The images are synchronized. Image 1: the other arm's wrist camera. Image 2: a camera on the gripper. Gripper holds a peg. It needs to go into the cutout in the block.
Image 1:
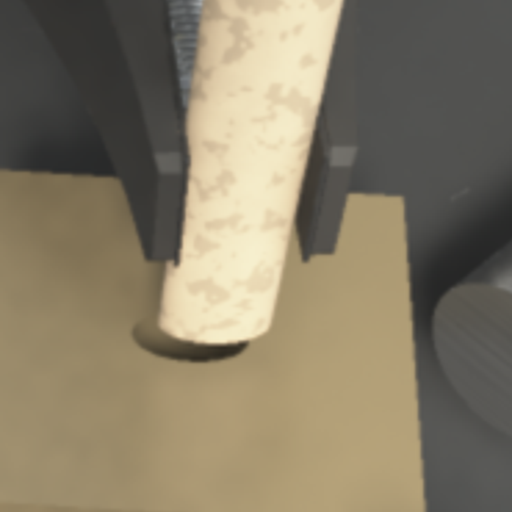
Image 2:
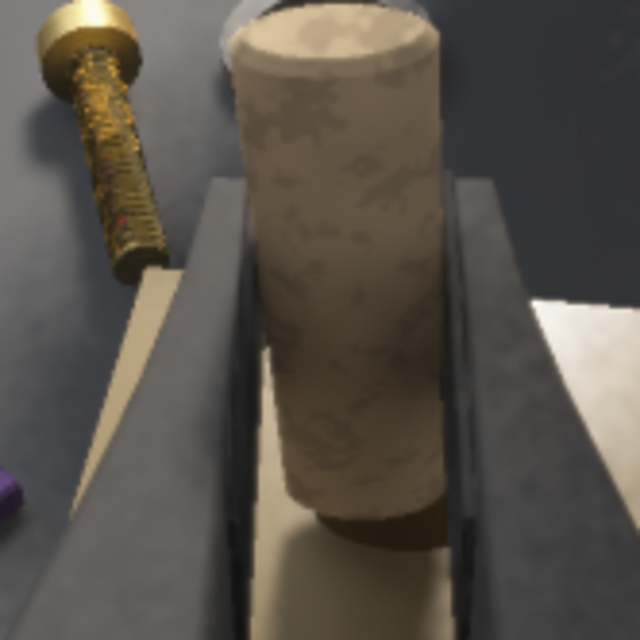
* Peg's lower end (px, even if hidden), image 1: (213, 326)
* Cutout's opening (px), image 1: (190, 336)
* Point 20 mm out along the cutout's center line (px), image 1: (205, 235)
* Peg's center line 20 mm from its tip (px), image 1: (234, 212)
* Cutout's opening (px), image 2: (397, 511)
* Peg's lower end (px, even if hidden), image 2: (366, 488)
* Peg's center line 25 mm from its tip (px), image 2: (353, 312)
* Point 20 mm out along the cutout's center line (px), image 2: (397, 361)
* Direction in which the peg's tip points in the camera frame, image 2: [0.06, 0.77, 0.64]
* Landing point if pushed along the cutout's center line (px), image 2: (366, 506)
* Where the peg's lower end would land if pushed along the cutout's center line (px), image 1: (211, 339)
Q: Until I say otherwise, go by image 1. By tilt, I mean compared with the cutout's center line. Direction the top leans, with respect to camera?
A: Away from the camera.
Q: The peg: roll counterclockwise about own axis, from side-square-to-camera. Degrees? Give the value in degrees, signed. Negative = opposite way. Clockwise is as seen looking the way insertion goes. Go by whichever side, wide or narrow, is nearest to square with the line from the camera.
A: 15
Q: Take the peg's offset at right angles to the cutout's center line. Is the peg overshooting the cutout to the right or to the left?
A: right
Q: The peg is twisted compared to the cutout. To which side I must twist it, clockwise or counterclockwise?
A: Clockwise
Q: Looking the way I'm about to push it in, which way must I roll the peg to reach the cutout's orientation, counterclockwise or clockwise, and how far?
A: Clockwise, 7°.
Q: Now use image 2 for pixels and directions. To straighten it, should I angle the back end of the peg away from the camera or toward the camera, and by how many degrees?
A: Away from the camera, 5 degrees
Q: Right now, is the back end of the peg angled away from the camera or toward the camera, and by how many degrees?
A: Toward the camera, 5 degrees
